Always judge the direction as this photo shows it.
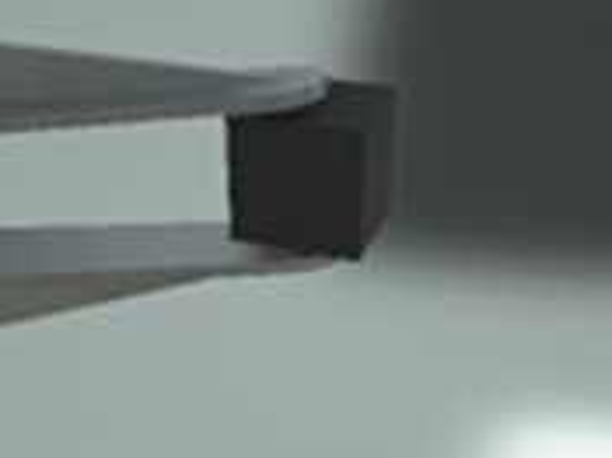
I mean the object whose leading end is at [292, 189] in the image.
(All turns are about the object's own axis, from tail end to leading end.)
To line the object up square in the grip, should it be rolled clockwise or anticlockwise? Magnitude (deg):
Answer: 10° anticlockwise
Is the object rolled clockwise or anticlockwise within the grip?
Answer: clockwise
